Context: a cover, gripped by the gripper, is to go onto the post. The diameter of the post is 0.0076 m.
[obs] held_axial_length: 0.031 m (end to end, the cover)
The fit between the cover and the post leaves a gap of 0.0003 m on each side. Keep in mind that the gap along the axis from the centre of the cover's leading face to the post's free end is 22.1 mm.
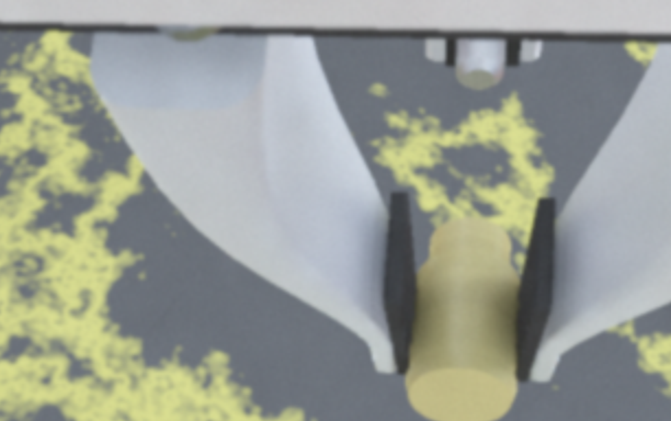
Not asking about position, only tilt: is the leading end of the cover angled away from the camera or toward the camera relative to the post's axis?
Away
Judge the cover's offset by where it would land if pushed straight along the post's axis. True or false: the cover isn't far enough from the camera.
False
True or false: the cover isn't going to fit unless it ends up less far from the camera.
True
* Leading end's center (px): [470, 243]
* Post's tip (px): [479, 79]
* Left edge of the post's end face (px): [463, 79]
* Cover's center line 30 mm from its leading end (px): [460, 395]
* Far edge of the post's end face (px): [478, 89]
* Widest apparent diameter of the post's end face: 31 px
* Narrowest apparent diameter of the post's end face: 20 px
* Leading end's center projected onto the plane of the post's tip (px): [476, 134]
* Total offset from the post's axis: 14.0 mm
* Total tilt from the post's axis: 10 degrees
